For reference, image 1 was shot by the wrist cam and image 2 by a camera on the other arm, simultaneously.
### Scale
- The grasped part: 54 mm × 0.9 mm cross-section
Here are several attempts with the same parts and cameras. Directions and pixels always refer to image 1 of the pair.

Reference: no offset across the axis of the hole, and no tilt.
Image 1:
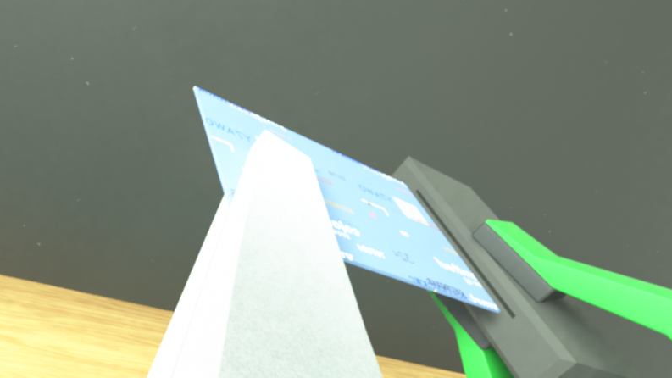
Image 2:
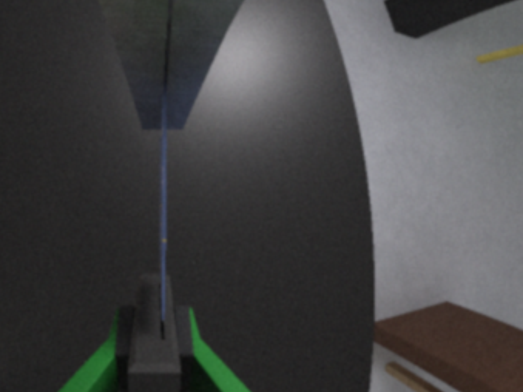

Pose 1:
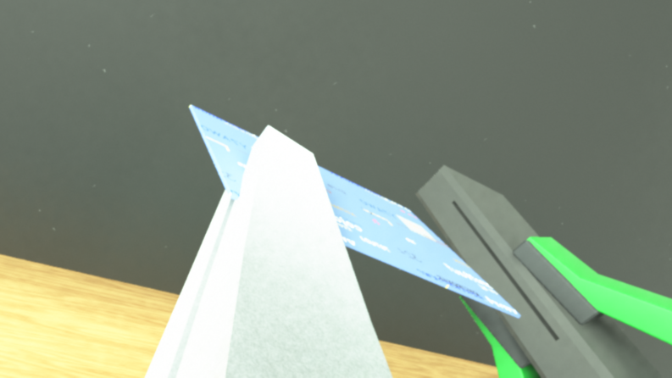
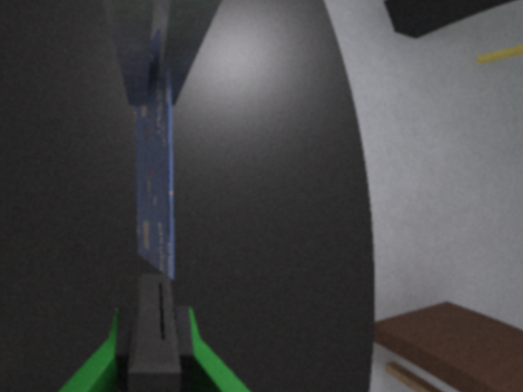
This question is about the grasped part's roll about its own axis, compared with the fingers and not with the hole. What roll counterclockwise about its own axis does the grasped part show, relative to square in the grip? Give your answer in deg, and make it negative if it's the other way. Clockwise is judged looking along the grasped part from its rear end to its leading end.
10.6
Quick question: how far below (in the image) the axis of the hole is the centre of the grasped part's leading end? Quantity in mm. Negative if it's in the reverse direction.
3
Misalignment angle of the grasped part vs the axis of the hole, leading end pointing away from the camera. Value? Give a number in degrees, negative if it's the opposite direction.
-5.9
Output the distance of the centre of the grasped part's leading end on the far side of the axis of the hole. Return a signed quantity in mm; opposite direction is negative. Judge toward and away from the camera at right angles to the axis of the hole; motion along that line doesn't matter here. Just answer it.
2
